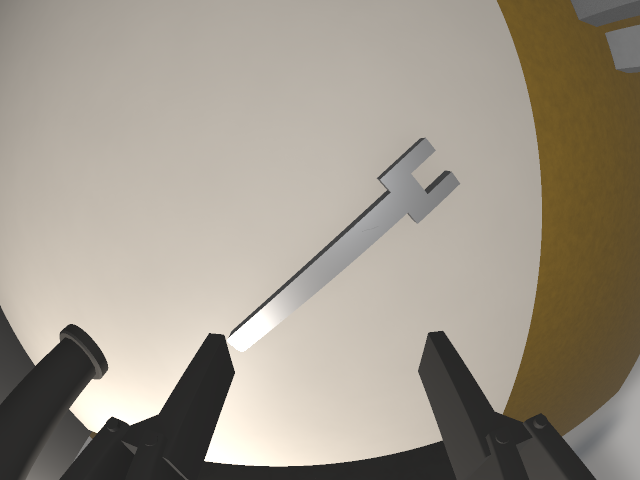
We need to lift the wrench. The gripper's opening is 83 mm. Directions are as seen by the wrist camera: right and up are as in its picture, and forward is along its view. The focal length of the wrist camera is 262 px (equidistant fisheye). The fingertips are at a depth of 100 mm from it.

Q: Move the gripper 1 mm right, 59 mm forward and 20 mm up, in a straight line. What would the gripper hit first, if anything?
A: Nothing
